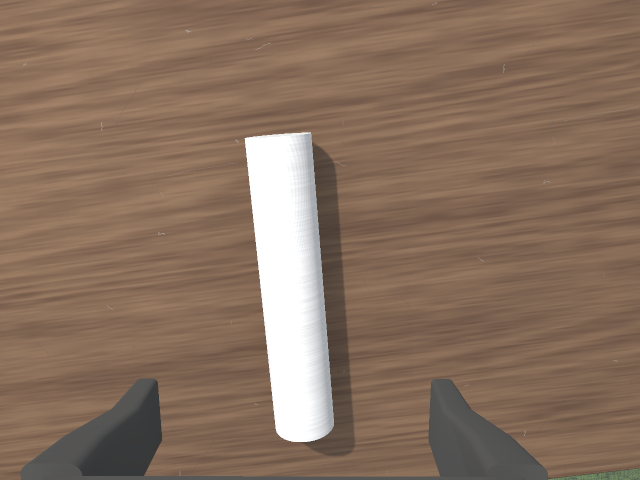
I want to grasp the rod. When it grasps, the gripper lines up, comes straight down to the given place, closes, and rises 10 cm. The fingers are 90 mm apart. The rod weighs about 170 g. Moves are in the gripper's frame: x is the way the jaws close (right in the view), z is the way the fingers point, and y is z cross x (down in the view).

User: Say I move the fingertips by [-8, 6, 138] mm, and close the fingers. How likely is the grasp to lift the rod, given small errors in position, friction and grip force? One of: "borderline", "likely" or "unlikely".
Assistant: borderline
